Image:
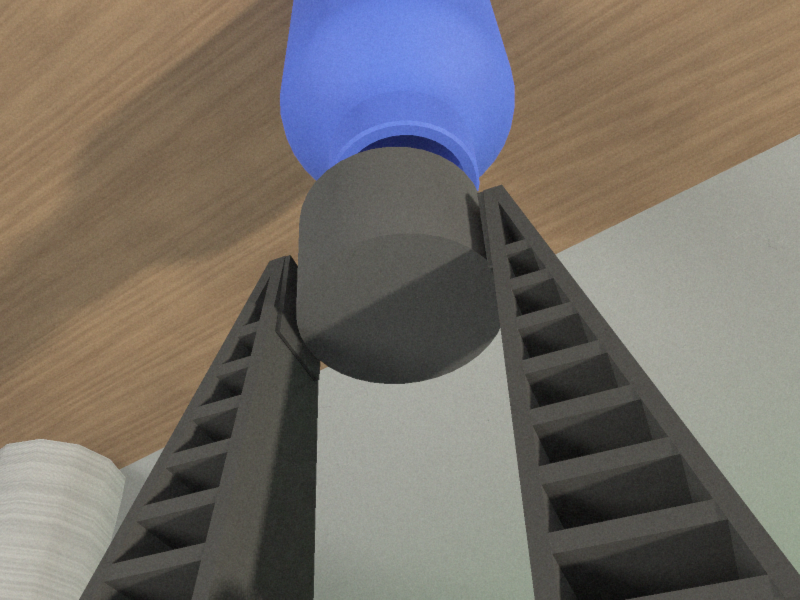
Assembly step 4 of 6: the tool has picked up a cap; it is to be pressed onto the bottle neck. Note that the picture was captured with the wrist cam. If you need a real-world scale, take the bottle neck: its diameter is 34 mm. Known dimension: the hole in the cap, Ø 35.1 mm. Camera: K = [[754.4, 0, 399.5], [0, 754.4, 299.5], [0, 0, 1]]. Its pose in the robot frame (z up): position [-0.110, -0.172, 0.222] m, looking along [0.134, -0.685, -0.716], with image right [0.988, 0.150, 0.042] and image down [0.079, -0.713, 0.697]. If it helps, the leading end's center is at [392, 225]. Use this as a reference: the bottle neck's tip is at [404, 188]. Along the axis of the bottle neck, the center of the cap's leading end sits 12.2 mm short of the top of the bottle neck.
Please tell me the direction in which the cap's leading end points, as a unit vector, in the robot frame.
[-0.03, -0.02, -1.00]
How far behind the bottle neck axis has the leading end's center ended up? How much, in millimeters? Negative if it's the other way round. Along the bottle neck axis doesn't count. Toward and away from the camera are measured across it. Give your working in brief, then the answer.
Leading end at [392, 225], bottle neck at [404, 188]
Gap along the axis ≈ 12.2 mm
Pushed straight on, it lands at [390, 191]
Its miss has a component of 1.6 px away from the viewer
Scale that way ≈ 3.65 px/mm
Offset = 1.6 / 3.65 = 0.4 mm
So: 0.4
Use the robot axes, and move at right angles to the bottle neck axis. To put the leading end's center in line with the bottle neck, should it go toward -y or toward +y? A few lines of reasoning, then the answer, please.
Move to the right ≈ 3.1 mm, along [0.98, 0.20, 0.00]
Move away from the viewer ≈ -0.4 mm, along [0.20, -0.98, 0.00]
y: 3.1 × 0.2 + -0.4 × -0.98 = 1.0 mm
So: +y
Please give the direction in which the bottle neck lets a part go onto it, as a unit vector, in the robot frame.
[0.00, 0.00, -1.00]
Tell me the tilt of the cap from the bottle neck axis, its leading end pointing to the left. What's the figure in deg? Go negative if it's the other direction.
2
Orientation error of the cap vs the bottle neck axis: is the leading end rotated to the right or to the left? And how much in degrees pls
left, 2 degrees
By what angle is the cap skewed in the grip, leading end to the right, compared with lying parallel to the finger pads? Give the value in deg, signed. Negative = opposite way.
-4
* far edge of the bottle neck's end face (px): [407, 244]
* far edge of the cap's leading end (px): [397, 292]
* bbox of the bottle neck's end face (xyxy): [331, 125, 476, 244]
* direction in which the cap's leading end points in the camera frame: [-0.08, -0.69, 0.72]
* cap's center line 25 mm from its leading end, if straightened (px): [396, 308]
